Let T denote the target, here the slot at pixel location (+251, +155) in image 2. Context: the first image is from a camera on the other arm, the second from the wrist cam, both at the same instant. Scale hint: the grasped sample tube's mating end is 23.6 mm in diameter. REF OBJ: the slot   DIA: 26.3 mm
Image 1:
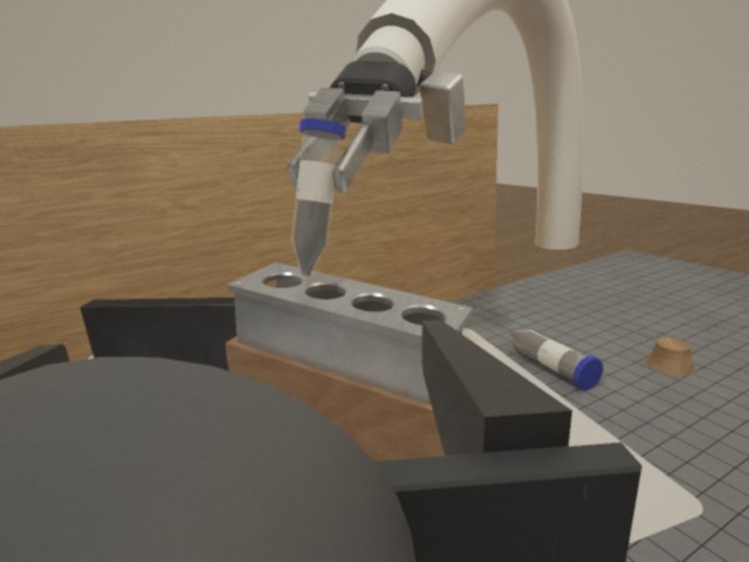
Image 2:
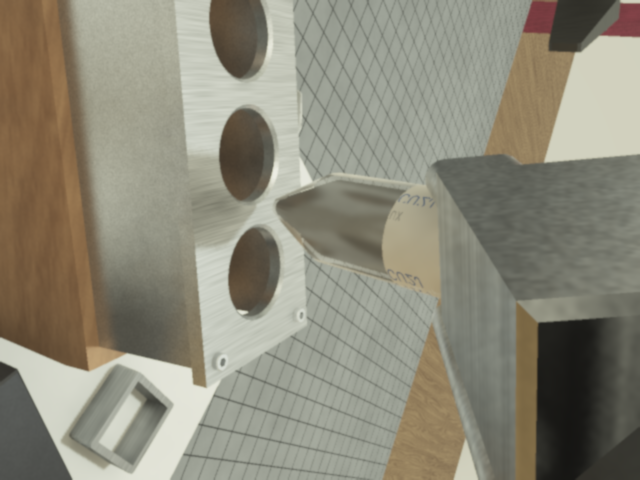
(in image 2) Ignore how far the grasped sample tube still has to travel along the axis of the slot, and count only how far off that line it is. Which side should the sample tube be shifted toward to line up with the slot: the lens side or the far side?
the lens side

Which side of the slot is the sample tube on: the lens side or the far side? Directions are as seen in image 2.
the far side

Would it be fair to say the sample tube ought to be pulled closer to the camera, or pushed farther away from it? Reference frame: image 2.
pulled

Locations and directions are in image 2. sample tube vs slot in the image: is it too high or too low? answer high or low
low

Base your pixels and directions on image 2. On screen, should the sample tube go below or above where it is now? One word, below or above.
above

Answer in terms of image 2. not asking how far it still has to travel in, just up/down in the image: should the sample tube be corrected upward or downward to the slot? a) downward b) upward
b

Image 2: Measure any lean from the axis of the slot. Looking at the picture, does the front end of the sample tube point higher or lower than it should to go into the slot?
higher

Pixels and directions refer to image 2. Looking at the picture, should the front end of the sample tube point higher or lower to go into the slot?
lower

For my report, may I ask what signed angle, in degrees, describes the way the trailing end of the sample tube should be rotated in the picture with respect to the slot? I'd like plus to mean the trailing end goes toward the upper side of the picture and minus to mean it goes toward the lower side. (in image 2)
+5°

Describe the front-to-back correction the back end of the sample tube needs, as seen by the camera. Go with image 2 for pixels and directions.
Leaning away from the camera

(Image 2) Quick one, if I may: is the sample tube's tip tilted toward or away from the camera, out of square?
Away
